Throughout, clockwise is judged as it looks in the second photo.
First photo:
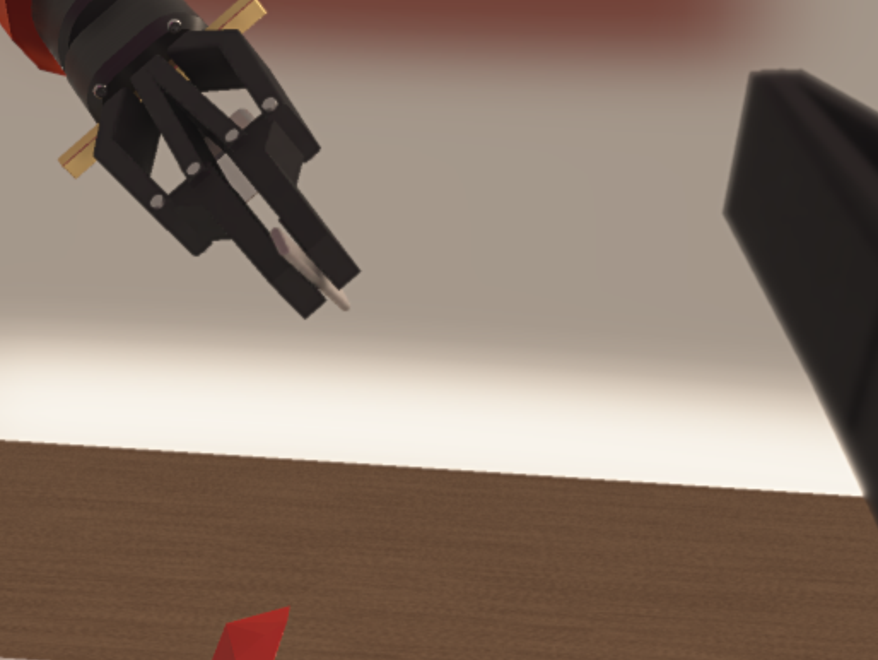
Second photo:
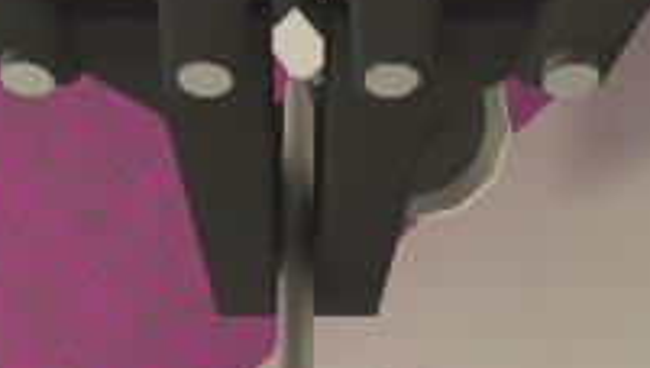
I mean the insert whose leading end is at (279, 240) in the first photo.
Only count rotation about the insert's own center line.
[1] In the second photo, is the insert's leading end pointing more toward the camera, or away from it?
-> Away

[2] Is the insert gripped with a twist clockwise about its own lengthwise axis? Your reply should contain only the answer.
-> No
